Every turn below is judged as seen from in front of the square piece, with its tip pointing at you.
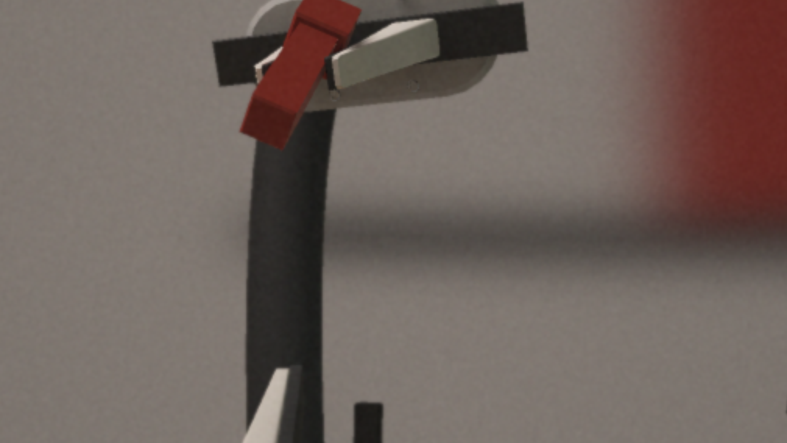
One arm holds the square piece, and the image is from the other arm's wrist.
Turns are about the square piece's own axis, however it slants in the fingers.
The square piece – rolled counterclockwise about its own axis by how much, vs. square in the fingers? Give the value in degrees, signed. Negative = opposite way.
-30.9
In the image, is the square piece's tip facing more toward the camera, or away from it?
toward
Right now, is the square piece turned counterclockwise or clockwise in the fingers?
clockwise
